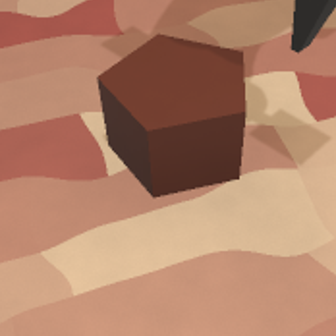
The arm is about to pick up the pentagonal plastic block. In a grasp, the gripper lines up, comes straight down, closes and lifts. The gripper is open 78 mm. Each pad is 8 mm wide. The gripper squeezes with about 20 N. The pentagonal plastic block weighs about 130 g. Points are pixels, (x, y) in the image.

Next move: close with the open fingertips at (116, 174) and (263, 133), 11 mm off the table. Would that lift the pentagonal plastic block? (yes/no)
yes
